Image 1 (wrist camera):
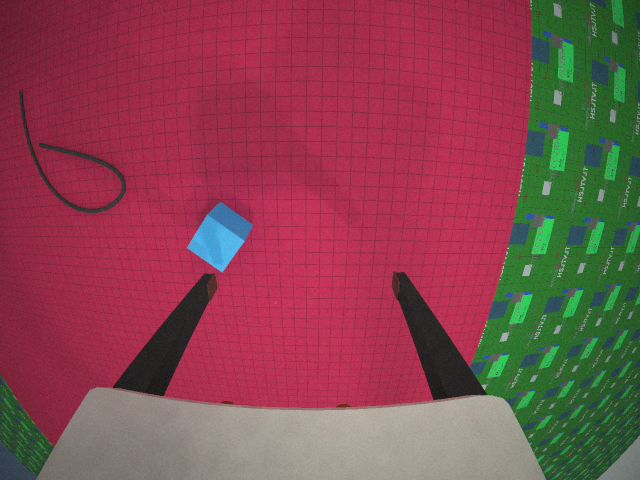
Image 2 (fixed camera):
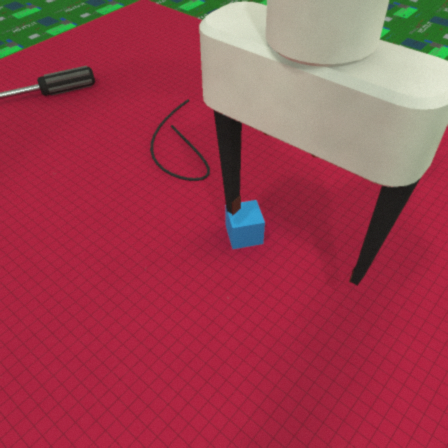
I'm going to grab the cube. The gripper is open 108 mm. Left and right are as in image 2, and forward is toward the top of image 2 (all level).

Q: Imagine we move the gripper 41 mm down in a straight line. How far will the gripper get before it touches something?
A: About 18 mm
